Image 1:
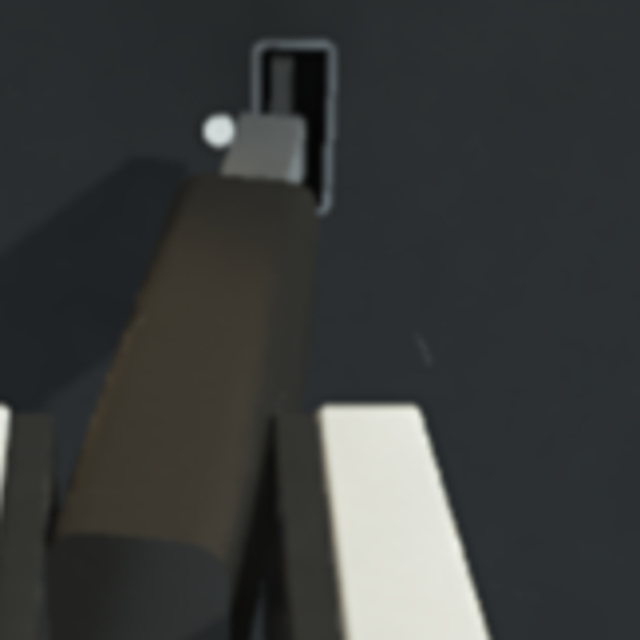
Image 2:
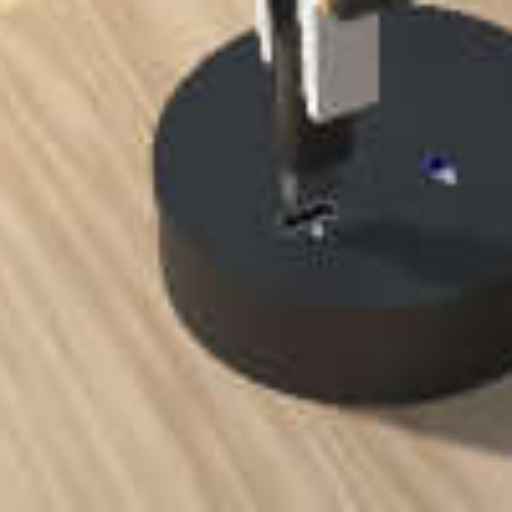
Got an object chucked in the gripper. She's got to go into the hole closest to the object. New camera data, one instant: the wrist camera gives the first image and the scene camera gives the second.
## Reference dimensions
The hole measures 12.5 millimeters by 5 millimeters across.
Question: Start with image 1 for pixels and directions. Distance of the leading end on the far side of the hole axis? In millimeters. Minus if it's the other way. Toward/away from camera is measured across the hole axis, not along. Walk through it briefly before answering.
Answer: Image 1: leading end at [268, 195], hole at [292, 130]
Image 2: leading end at [313, 192], hole at [307, 217]
Let g be the gap along the axis, d the offset away from image 1's camera, and s the offset to the right in image 1
s ≈ -1.5 mm
In image 1 it looks 4.4 mm out along the axis: 0.43 g + 0.9 d + 0.01 s = 4.4
In image 2 it looks 5.1 mm out along the axis: 0.71 g + 0.29 d + 0.64 s = 5.1
Solving: g = 8.1 mm, d = 1.0 mm
So: 1.0

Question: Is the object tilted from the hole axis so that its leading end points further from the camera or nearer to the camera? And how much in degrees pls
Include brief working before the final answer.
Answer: Leading end at [268, 195]
30 mm back along its center line: [200, 436]
If it were straight, that would be at [254, 443]
The difference has a component of 3.2 px nearer to the camera
At about 14.55 px/mm, that's 3.2 / 14.55 = 0.2 mm
Its tail end leans asin(0.2 / 30) = 0° that way
So: 0 degrees

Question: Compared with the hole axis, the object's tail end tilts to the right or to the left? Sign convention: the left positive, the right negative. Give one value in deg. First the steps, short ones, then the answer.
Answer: Leading end at [268, 195]
30 mm back along its center line: [200, 436]
If it were straight, that would be at [254, 443]
The difference has a component of 54.2 px to the left
At about 17.51 px/mm, that's 54.2 / 17.51 = 3.1 mm
Its tail end leans asin(3.1 / 30) = 6° that way, so its leading end points to the right
So: 6

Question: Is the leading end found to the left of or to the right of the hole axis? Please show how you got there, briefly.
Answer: Leading end at [268, 195], hole at [292, 130]
Gap along the axis ≈ 8.1 mm
Pushed straight in, it lands at [271, 143]
Its miss has a component of 20.6 px to the left
Scale that way ≈ 13.77 px/mm
Offset = 20.6 / 13.77 = 1.5 mm
So: Left
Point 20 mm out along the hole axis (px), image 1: [287, 268]
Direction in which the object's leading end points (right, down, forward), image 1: [0.17, -0.62, 0.76]
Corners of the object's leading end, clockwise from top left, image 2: [283, 195], [333, 176], [343, 190], [292, 209]
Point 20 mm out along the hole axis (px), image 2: [304, 149]
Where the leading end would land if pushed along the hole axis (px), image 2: [314, 219]

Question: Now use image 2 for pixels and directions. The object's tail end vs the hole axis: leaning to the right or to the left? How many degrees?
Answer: Right, 2 degrees
